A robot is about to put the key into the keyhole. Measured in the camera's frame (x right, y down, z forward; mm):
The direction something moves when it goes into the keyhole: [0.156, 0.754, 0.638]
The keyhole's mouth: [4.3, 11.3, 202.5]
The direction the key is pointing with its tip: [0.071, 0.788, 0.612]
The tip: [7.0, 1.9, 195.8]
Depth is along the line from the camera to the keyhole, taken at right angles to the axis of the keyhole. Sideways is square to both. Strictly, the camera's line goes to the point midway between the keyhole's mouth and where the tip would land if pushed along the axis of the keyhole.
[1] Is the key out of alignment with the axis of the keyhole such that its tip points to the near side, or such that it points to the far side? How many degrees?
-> near side, 1.9°
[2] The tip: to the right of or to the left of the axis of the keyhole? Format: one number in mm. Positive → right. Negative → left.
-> 4.6
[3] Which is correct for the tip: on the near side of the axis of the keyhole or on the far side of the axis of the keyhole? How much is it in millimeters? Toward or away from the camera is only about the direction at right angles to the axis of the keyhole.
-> far side, 0.5 mm
